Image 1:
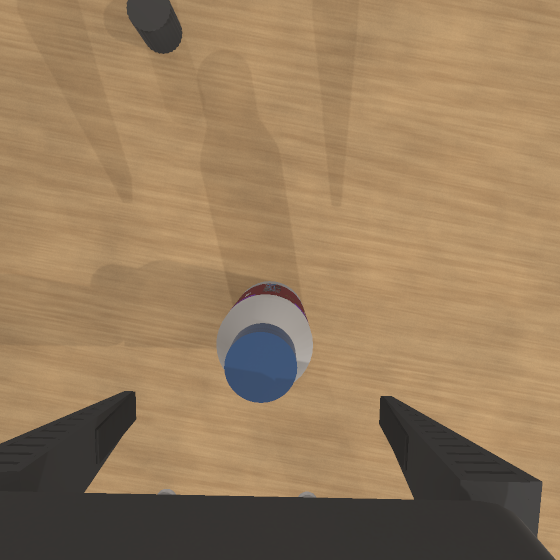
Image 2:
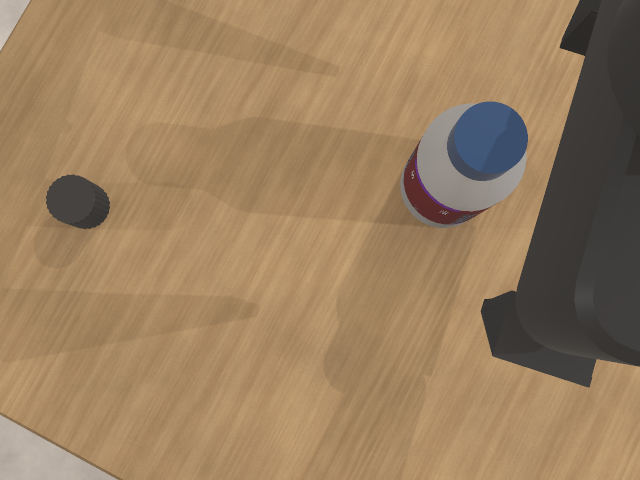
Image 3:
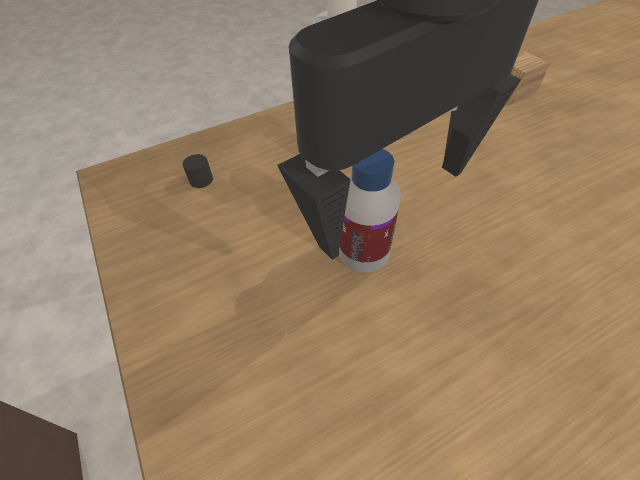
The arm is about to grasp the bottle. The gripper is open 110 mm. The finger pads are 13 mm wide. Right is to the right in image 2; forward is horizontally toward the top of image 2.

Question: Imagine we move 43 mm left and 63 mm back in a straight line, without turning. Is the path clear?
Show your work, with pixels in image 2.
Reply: Path of the gripper's tip: (537, 176) to (436, 330)
Height above the table: 79 mm to 79 mm
After 40 mm, a finger hits the bottle at (508, 125).
Answer: No
